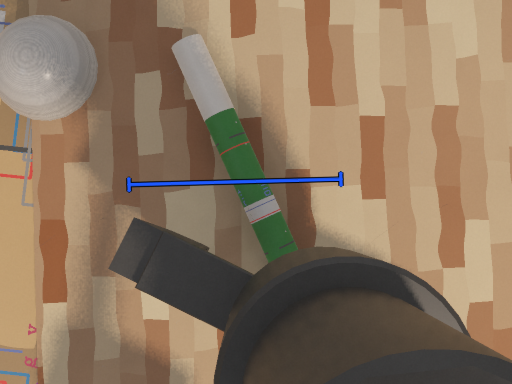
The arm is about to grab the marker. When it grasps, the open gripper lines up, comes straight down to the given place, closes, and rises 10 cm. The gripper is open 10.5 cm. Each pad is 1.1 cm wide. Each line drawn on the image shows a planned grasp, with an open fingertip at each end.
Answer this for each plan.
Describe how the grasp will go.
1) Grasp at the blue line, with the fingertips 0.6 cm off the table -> It's held firmly, and lifts cleanly.
